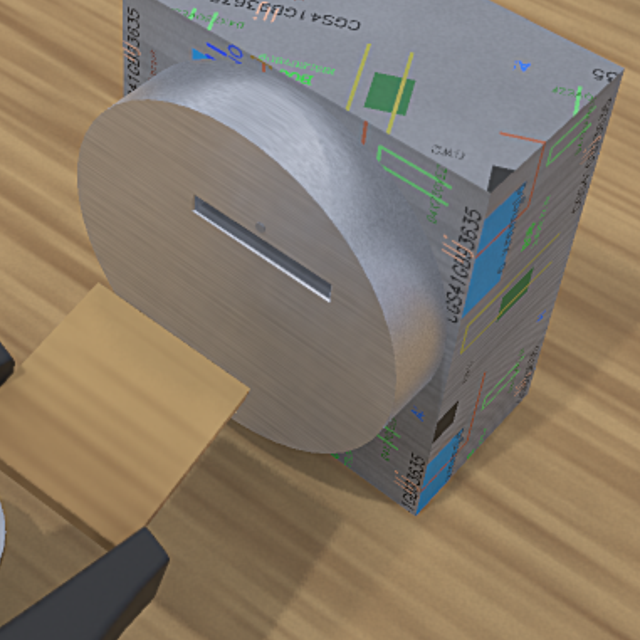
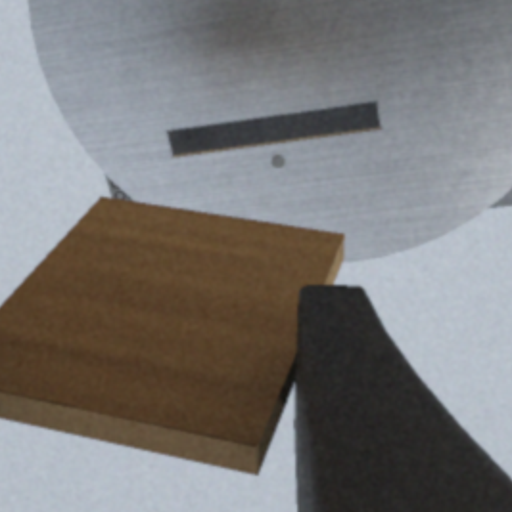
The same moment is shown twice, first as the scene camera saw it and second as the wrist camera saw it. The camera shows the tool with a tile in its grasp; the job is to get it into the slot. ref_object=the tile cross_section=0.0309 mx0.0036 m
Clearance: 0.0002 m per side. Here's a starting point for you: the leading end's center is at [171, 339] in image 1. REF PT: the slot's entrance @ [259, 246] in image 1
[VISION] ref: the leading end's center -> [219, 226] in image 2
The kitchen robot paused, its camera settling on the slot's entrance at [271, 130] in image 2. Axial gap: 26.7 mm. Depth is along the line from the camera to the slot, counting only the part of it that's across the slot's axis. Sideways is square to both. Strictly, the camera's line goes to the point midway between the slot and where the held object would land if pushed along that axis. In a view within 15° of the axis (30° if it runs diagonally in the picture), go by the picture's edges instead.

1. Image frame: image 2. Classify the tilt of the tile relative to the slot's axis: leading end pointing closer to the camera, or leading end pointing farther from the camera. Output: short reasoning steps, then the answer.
If it were straight, the tile would be seen about 31° from end-on
It's seen about 36° from end-on
Its back end leans 36 - 31 = 5° farther from the camera, so its leading end points closer to the camera
Answer: Closer
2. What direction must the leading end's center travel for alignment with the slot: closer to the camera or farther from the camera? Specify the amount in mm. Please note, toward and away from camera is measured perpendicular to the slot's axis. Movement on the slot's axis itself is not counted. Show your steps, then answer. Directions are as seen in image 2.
Image 2: leading end at [219, 226], slot at [271, 130]
Image 1: leading end at [171, 339], slot at [259, 246]
Let g be the gap along the axis, d the offset away from image 2's camera, and s the offset to the right in image 2
s ≈ -2.5 mm
In image 2 it looks 13.1 mm out along the axis: 0.41 g + 0.91 d + 0.02 s = 13.1
In image 1 it looks 21.1 mm out along the axis: 0.84 g - 0.54 d = 21.1
Solving: g = 26.7 mm, d = 2.4 mm
Answer: Closer, 2.4 mm
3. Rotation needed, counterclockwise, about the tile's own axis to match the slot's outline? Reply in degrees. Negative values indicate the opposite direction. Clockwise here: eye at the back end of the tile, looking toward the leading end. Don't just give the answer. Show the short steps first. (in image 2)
Across its leading end, its midline runs from [102, 207] to [344, 245]
Matched to the slot, that would run from [107, 231] to [342, 220]
So it's rolled about 13° clockwise
Answer: 13
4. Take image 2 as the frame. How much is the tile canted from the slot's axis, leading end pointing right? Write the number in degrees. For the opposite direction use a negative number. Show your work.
Leading end at [219, 226]
30 mm back along its center line: [118, 383]
If it were straight, that would be at [164, 382]
The difference has a component of 44.1 px left
At about 10.7 px/mm, that's 44.1 / 10.7 = 4.1 mm
Its back end leans asin(4.1 / 30) = 8° that way, so its leading end points right
Answer: 8
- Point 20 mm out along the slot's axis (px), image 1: [183, 310]
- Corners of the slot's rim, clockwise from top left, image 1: [194, 195], [330, 285], [328, 300], [193, 210]
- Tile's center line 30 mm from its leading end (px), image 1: [63, 466]
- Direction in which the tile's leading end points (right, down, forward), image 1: [0.56, -0.57, 0.61]
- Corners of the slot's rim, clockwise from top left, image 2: [166, 132], [376, 102], [380, 127], [172, 156]
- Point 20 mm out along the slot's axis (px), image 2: [252, 191]
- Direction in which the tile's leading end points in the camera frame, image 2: [0.27, -0.42, 0.87]
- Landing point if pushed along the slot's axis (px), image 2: [251, 138]
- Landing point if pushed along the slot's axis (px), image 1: [274, 252]
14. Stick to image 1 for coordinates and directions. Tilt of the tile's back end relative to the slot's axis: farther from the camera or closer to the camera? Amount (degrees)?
Closer, 4 deg
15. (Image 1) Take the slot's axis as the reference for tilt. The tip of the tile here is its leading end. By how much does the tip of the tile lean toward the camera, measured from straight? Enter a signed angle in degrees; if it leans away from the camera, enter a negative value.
-4°
